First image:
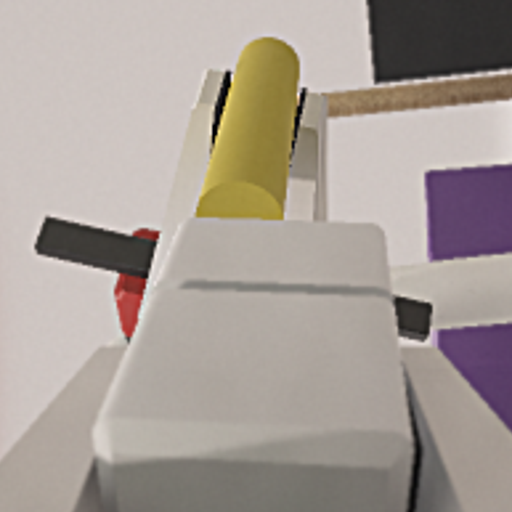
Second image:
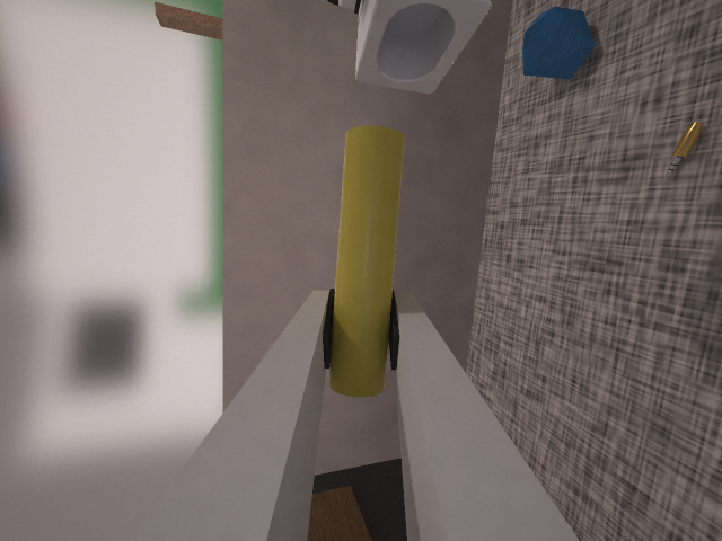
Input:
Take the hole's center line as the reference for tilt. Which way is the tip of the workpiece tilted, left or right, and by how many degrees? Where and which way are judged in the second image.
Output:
Right, 2 degrees
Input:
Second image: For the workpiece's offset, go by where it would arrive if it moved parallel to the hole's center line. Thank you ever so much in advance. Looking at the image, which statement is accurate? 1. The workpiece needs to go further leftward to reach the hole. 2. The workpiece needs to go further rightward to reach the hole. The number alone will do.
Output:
2
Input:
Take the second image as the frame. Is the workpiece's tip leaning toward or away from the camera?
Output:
It's leaning toward the camera.
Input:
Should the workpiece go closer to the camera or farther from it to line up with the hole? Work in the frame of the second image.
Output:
Farther
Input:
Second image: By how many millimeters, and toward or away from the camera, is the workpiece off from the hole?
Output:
1.6 mm toward the camera.
